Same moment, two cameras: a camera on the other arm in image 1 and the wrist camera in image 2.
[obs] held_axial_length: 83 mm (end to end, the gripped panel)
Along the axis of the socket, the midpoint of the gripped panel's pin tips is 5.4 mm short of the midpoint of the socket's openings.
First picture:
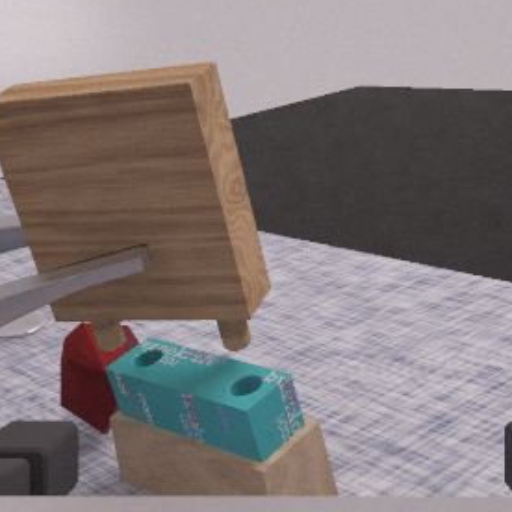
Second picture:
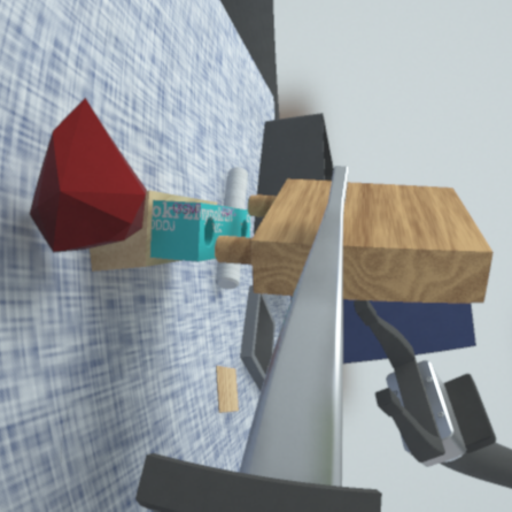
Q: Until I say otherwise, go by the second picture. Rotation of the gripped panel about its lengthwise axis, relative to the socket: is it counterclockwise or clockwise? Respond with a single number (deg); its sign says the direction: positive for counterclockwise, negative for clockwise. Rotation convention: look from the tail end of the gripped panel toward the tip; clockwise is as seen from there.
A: 22

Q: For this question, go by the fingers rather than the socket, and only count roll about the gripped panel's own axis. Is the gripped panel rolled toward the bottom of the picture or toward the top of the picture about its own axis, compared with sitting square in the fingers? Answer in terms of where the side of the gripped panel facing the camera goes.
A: up

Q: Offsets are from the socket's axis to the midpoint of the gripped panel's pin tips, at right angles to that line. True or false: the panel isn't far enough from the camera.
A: True

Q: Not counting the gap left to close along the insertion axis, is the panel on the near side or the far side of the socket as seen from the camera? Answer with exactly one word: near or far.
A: near

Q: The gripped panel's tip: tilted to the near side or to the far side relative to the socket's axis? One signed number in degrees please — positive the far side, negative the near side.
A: -2

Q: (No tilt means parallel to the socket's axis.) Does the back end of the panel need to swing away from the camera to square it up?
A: No
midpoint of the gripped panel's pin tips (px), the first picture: [173, 344]
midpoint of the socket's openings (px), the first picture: [193, 370]
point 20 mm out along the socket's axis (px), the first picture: [174, 312]
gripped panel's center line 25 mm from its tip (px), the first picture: [151, 272]
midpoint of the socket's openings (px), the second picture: [229, 231]
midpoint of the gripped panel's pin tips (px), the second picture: [235, 224]
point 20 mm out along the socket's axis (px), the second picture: [279, 235]
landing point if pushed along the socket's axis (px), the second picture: [221, 223]
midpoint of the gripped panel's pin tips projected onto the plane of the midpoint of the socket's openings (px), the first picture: [178, 359]
